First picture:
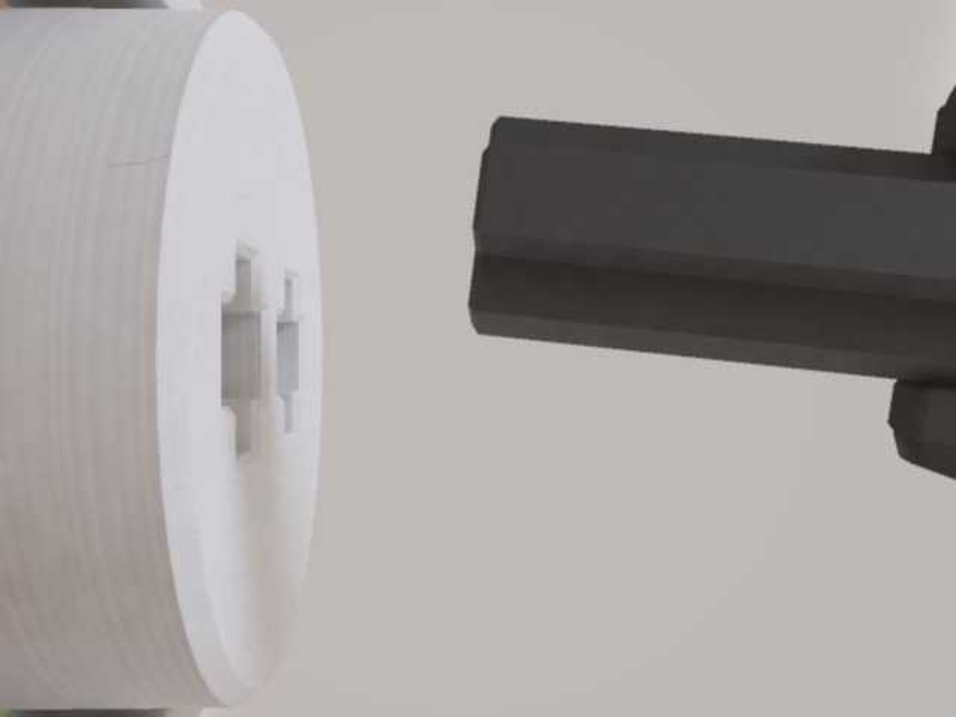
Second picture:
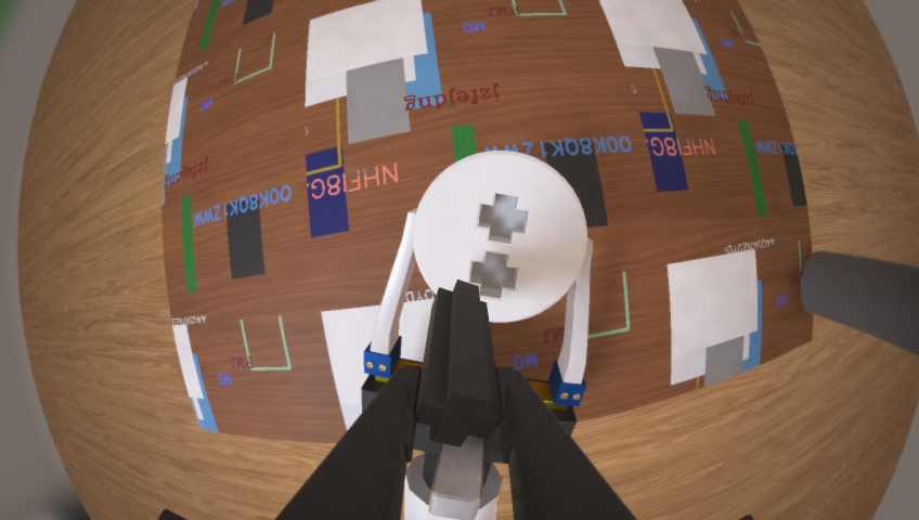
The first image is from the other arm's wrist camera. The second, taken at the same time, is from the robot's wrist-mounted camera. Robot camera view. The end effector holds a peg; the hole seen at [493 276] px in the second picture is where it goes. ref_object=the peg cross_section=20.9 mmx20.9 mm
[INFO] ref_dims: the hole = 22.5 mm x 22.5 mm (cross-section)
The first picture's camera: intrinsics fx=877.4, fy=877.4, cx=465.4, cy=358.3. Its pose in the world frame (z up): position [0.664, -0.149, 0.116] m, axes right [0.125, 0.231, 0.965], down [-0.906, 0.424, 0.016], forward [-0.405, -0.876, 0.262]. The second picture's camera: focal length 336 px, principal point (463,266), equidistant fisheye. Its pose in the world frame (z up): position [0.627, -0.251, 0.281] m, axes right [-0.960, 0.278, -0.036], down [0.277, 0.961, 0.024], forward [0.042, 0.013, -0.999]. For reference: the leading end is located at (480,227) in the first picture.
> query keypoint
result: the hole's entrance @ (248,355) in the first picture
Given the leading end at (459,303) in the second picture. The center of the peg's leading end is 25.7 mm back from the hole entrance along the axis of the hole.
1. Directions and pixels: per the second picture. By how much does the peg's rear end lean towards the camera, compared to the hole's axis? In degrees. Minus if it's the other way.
-6
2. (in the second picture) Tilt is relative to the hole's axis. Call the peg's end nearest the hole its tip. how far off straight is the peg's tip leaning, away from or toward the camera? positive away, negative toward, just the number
-6°
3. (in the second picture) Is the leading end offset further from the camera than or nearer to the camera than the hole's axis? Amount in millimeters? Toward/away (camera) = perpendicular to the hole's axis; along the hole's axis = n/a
6 mm further
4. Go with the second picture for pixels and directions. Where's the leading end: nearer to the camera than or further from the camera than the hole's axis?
Further
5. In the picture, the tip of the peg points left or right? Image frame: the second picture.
left
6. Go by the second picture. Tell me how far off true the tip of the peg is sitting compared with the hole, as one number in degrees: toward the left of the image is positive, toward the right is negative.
6°
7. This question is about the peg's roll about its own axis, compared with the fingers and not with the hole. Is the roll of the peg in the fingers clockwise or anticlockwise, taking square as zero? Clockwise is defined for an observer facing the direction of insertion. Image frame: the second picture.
Clockwise
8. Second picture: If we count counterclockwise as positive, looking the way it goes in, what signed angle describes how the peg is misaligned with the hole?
-13°
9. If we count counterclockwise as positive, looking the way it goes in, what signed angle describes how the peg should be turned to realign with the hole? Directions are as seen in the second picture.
13°
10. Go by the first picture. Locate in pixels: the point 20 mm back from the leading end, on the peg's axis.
(673,245)
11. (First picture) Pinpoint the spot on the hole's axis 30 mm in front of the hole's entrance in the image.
(516,355)
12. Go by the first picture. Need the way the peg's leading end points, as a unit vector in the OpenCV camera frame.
[-0.99, -0.11, 0.08]
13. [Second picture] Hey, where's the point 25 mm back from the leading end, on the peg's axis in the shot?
(458,336)
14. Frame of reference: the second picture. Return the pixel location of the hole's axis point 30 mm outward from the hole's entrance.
(493,297)
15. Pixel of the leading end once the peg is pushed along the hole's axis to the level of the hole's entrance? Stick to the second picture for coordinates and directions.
(464,284)
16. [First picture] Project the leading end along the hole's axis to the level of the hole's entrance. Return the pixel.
(234,226)
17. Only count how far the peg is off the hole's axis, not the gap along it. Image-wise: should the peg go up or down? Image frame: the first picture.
Down
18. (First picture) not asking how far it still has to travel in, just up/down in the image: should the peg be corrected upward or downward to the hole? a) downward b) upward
a
